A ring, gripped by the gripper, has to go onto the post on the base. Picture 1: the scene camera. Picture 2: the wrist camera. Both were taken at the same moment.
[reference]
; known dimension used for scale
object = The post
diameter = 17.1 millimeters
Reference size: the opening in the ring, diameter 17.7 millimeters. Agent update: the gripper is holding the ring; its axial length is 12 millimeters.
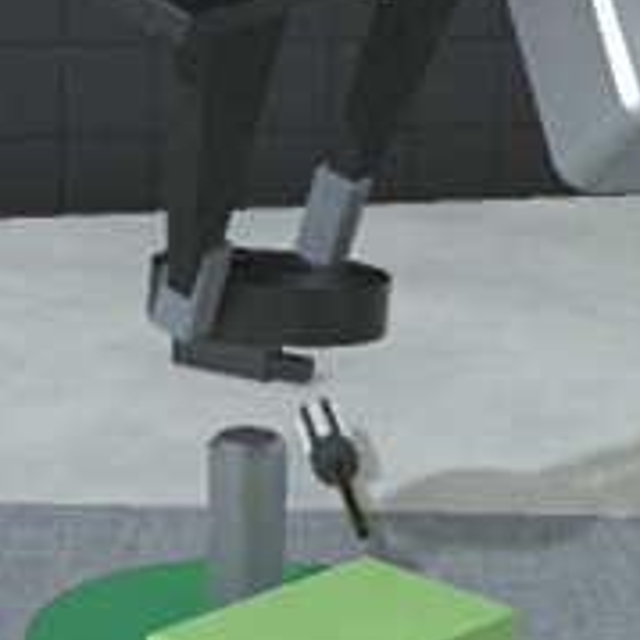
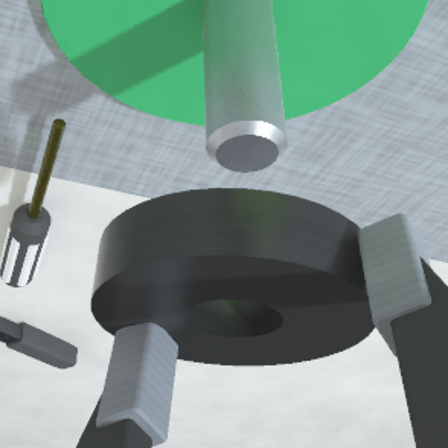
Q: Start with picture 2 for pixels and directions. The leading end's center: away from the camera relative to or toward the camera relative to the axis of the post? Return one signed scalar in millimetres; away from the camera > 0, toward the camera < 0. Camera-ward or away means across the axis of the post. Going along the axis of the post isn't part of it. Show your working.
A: Picture 2: leading end at [235, 258], post at [247, 154]
Picture 1: leading end at [266, 323], post at [248, 435]
Let g be the gap along the axis, d the offset away from picture 2's camera, and s the offset to the right in picture 2
s ≈ -3.4 mm
In picture 2 it looks 19.2 mm out along the axis: 0.8 g + 0.6 d + 0.01 s = 19.2
In picture 1 it looks 3.2 mm across the axis (right is positive): -0.47 d - 0.88 s = 3.2
Solving: g = 24.4 mm, d = -0.4 mm
=> -0.4
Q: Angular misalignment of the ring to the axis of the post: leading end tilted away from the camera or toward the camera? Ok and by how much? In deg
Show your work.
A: Leading end at [235, 258]
10 mm back along its center line: [233, 308]
If it were straight, that would be at [238, 307]
The difference has a component of 1.0 px away from the camera
At about 2.41 px/mm, that's 1.0 / 2.41 = 0.4 mm
Its rear end leans asin(0.4 / 10) = 2° that way, so its leading end points toward the camera
=> 2 deg toward
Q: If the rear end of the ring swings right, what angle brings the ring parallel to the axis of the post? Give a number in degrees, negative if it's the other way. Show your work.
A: Leading end at [235, 258]
10 mm back along its center line: [233, 308]
If it were straight, that would be at [238, 307]
The difference has a component of 4.5 px left
At about 5.58 px/mm, that's 4.5 / 5.58 = 0.8 mm
Its rear end leans asin(0.8 / 10) = 5° that way, so its leading end points right
=> 5
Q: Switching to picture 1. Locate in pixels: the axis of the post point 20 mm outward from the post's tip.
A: [250, 344]
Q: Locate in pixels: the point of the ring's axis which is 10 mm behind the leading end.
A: [270, 276]
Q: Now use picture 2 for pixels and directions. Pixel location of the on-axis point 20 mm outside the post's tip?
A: [252, 238]
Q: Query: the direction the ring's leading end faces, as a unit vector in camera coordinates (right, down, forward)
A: [0.05, -0.83, 0.56]
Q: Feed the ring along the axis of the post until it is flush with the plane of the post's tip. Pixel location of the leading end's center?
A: [230, 153]
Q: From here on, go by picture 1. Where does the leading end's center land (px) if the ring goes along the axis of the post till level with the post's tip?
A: [263, 433]
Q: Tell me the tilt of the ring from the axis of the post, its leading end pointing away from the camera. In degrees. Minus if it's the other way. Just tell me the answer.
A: -4
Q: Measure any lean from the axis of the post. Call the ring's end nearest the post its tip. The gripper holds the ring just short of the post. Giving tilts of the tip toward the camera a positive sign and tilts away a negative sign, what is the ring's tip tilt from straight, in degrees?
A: +4°
